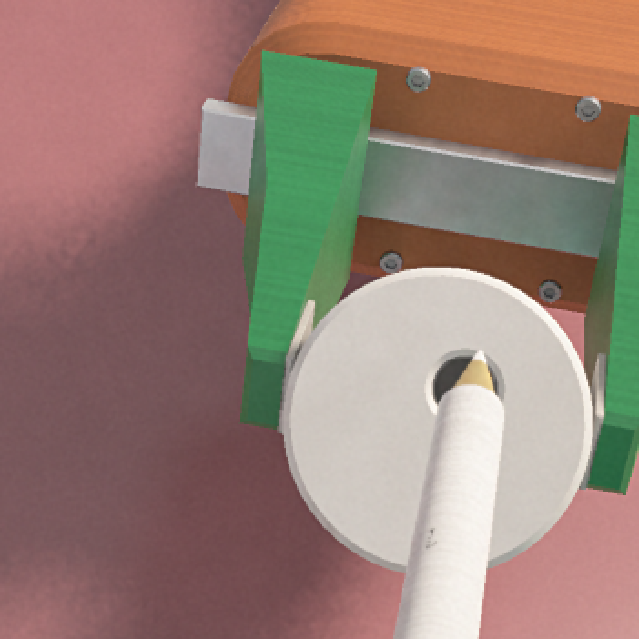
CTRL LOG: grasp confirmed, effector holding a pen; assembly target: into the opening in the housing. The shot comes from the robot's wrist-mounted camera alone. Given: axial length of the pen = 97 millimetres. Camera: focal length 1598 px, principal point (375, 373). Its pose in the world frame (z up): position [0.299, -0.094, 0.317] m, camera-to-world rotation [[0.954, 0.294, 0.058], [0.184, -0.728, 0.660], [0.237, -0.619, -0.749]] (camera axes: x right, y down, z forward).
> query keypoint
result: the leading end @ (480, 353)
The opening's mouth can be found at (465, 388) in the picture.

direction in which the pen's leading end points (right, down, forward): [0.13, -0.49, 0.86]
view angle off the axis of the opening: 0°
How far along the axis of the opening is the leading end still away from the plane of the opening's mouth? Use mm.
Hard to tell from nearly end-on: about 13 to 38 mm. A look from the side would help.
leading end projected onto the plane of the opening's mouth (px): (479, 355)
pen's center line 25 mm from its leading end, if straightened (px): (481, 348)
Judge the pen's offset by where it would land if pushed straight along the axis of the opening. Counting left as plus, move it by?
2.1 mm
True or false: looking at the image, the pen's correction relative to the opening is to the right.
False
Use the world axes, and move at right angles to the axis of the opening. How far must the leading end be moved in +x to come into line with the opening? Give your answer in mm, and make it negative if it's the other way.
-0.6
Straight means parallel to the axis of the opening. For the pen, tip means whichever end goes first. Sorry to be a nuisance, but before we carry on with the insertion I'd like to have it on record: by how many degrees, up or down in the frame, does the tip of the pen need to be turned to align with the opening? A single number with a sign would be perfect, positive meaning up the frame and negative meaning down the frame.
-30°
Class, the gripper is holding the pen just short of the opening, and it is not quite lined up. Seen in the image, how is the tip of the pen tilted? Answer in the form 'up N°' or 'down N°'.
up 30°
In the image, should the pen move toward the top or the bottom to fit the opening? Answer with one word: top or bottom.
bottom
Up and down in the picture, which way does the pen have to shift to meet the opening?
Down
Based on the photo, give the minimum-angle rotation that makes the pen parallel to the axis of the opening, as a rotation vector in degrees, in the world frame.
[-30, -1, -5]
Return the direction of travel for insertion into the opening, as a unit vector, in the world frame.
[0.12, 0.66, -0.74]
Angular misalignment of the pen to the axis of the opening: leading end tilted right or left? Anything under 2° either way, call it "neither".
right
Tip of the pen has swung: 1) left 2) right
2
